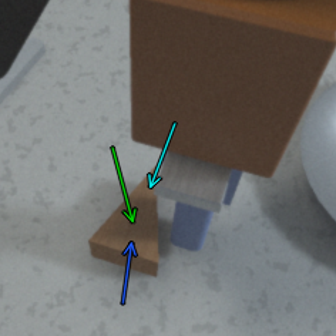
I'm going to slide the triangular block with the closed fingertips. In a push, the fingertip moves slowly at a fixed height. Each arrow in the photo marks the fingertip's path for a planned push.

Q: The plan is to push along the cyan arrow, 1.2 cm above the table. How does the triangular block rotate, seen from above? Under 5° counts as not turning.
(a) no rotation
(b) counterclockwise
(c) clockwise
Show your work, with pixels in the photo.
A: The push goes from (175, 123) to (150, 186).
In the photo, it goes mostly down.
The center of mass is at (135, 229).
The push's line passes through the center of mass.
Pushing down, through the center of mass, slides it with almost no turn.
Answer: a
